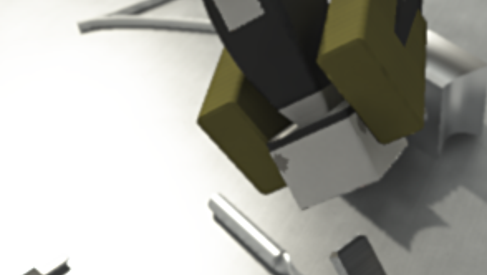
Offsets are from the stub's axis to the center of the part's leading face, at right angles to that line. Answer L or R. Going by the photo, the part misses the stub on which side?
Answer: R

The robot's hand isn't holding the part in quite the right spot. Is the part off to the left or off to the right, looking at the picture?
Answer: It's off to the right.

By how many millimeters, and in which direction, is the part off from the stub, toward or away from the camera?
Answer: 2.2 mm toward the camera

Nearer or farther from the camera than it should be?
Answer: nearer
